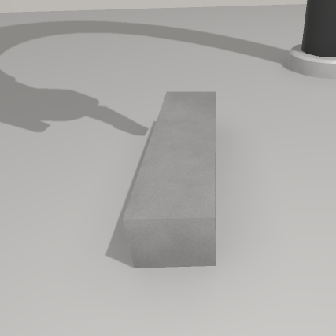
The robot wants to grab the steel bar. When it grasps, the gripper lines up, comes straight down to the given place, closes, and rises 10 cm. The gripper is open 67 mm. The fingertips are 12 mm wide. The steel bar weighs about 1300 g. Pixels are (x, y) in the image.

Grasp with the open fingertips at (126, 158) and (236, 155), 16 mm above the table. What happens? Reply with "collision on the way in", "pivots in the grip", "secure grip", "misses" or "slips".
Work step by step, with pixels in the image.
Way in: clear.
The fingers overlap it by 14 mm from their tips.
Width at the pads: 38 mm
Once gripped, the pads press on it head-on.
Weight: about 1300 g
Center of mass: (185, 157), 1 mm horizontally from the middle of where it's gripped
The pads can hold that.
Answer: secure grip
